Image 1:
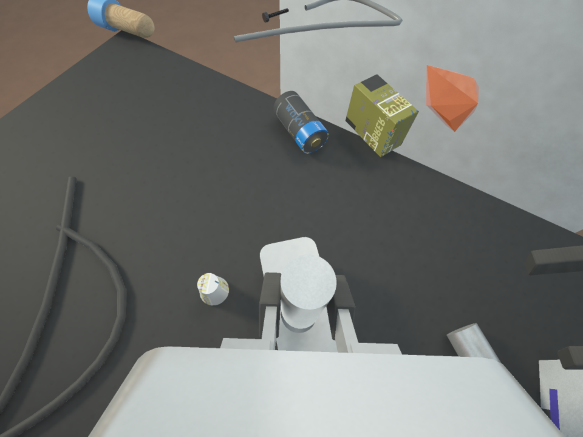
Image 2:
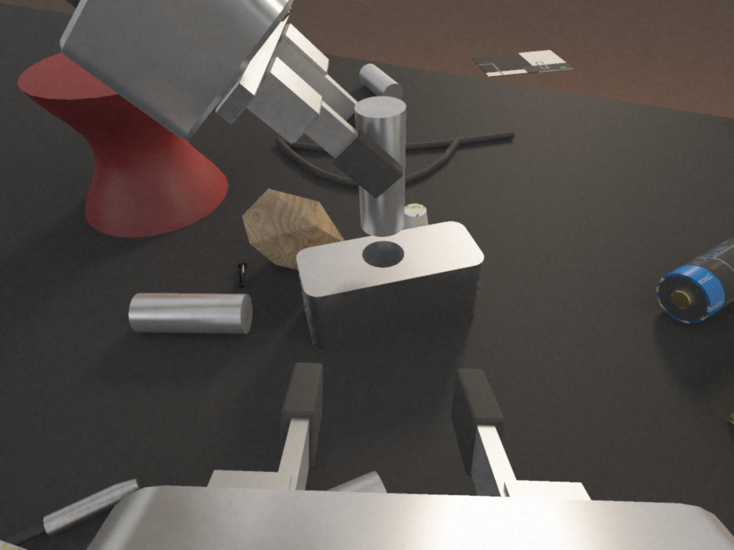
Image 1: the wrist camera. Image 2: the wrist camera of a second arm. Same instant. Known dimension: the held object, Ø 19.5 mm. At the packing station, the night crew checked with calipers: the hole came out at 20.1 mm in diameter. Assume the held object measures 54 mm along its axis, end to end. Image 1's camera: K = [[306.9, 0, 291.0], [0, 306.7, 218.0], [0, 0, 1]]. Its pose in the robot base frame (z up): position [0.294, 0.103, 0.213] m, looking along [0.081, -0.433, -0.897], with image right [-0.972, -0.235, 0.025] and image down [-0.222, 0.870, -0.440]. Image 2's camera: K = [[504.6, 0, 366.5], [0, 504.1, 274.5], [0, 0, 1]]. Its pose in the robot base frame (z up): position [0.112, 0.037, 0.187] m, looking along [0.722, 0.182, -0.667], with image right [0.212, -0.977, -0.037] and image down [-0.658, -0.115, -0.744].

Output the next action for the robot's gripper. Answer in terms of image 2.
It's lined up and straight, so push it straight in.
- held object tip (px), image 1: (300, 308)
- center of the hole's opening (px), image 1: (298, 313)
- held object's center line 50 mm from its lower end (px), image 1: (307, 283)
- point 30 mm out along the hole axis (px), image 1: (301, 303)
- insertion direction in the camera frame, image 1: [-0.03, 0.44, 0.90]
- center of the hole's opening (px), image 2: (383, 253)
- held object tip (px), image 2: (382, 223)
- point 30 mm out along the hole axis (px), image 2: (382, 200)
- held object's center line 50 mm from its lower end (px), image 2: (380, 118)
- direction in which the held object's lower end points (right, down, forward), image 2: [0.04, 0.74, 0.67]
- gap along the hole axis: 17.5 mm
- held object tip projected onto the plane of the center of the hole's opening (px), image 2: (383, 253)
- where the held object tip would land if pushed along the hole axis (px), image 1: (298, 313)
